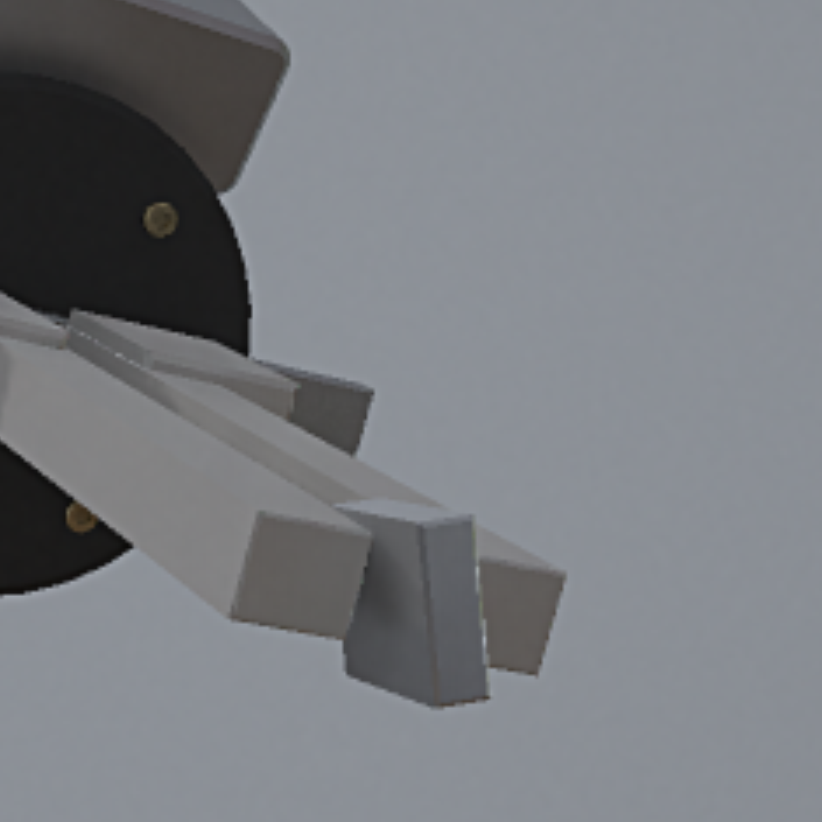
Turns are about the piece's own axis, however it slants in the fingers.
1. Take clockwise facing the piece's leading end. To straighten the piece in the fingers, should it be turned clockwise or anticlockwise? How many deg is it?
18° clockwise
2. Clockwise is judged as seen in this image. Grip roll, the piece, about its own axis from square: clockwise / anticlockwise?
anticlockwise
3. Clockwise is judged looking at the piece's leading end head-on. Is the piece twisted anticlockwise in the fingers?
yes
